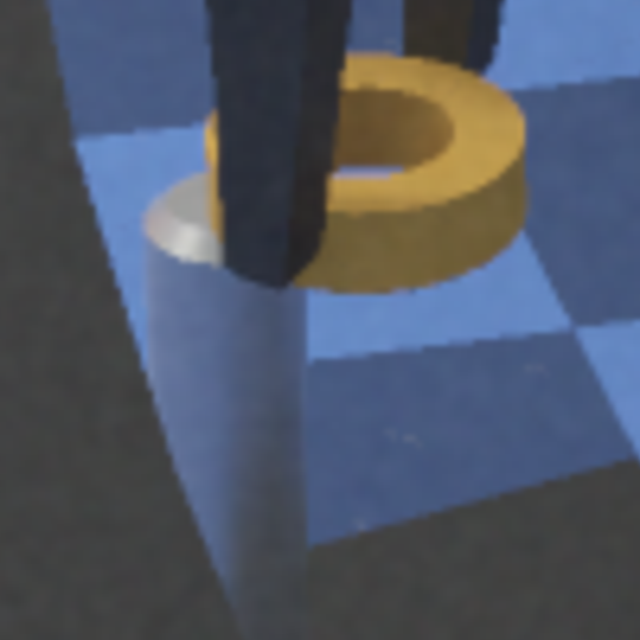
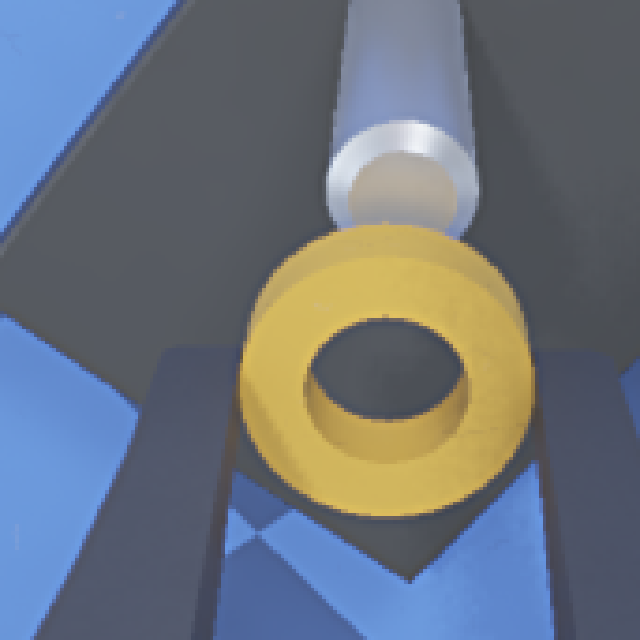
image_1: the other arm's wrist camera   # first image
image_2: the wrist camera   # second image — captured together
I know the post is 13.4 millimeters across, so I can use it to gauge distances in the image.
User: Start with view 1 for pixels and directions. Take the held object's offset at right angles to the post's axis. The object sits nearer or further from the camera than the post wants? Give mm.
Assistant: Nearer, 7.0 mm.
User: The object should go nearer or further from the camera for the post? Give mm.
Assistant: Further, 7.0 mm.
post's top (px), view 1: (224, 200)
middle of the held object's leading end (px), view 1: (367, 212)
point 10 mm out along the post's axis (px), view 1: (223, 94)
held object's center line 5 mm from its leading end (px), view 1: (365, 158)
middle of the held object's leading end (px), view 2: (387, 352)
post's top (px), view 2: (402, 201)
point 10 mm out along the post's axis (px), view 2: (402, 249)
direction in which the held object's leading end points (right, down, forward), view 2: [-0.03, -0.46, 0.89]
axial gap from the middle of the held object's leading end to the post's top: 3.2 mm
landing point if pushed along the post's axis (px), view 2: (387, 335)
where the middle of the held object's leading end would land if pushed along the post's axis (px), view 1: (367, 246)
